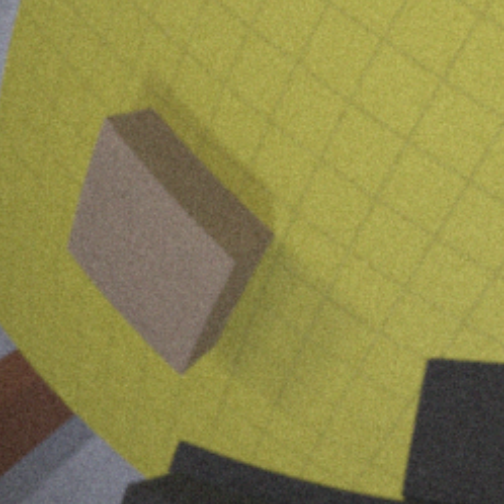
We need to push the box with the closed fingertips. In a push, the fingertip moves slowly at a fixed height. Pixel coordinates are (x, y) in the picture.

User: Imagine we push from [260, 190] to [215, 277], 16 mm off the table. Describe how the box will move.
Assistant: It slides, and turns clockwise by about 30° (seen from above).
